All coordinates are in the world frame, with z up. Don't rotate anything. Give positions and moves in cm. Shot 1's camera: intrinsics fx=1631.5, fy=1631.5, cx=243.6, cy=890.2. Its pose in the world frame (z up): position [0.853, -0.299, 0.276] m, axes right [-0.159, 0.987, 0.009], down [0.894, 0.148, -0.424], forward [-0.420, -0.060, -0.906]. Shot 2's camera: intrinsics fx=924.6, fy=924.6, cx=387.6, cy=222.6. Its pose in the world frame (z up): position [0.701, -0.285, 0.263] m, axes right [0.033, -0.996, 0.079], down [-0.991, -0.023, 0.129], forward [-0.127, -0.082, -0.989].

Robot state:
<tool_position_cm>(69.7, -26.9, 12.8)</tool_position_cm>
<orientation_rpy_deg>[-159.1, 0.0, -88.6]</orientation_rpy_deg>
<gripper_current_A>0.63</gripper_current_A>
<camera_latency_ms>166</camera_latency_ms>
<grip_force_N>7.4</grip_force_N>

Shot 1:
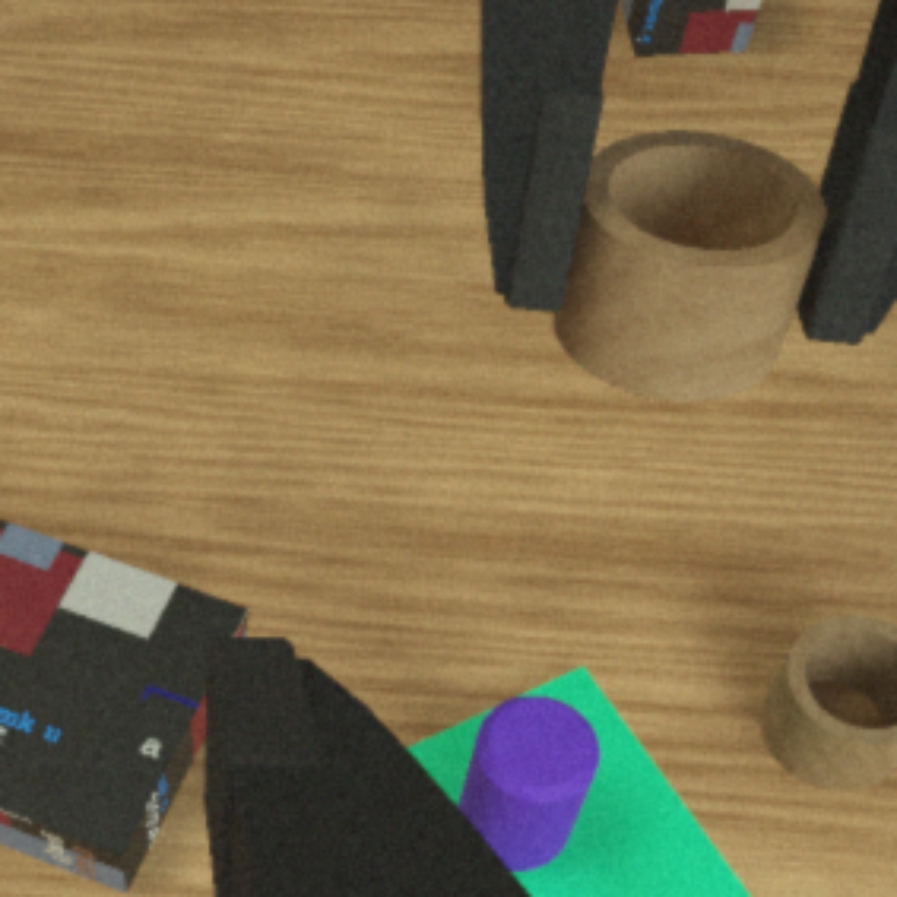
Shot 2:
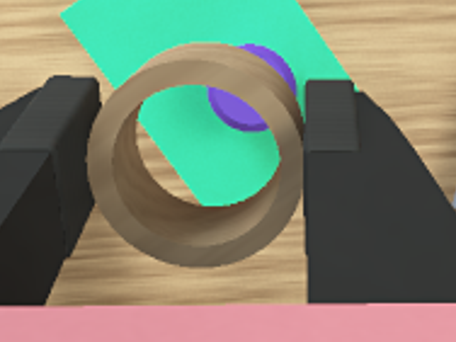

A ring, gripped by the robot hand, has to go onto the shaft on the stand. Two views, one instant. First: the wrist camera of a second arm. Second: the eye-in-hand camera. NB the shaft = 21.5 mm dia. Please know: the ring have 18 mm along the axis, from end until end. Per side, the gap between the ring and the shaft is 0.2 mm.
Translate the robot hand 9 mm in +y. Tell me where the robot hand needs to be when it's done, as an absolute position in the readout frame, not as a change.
(69.7, -26.0, 12.8)

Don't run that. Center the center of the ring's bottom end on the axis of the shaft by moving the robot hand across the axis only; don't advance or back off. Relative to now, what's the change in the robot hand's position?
(0.9, 0.0, 0.0)

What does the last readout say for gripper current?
0.63 A
